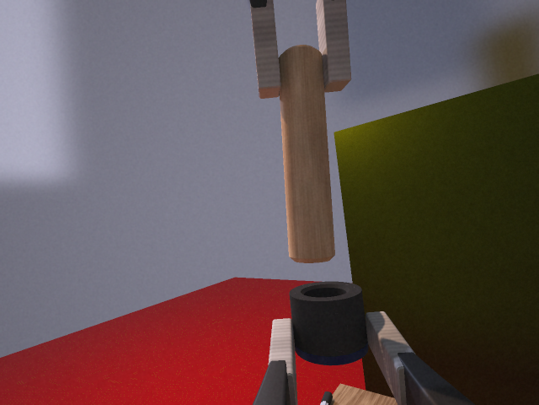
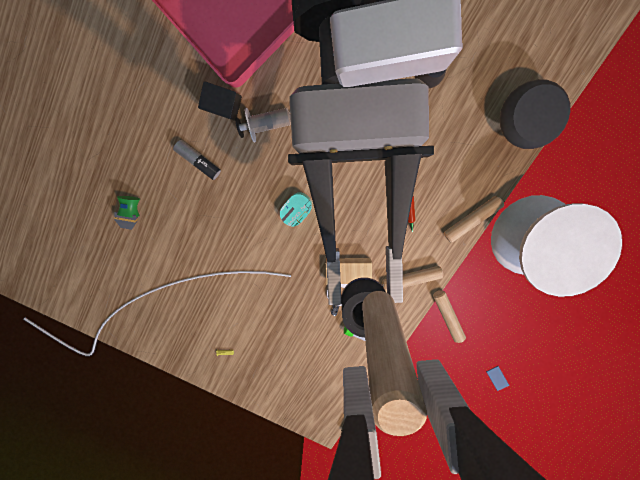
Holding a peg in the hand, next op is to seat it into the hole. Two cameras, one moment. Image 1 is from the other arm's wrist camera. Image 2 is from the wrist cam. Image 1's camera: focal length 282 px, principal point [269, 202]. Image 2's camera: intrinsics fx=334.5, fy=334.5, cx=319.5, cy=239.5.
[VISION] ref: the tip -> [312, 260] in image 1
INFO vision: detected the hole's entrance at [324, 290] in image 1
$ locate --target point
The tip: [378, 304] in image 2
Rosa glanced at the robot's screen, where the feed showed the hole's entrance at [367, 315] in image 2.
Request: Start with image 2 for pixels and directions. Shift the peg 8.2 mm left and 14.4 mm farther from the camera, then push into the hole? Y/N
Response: No. Tilt the peg's tail end 2° right, pivoting on its tip. Then make that move, and push it straight in.
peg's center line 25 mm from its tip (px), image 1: [308, 199]
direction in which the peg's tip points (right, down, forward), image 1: [0.05, 1.00, -0.05]
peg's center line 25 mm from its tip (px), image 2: [382, 325]
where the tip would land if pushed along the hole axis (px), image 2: [375, 292]
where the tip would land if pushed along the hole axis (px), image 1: [316, 301]
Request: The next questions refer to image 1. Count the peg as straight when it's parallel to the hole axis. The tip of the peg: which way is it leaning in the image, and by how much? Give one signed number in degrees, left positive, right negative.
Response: 2°
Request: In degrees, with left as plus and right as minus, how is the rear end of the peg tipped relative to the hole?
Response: -2°
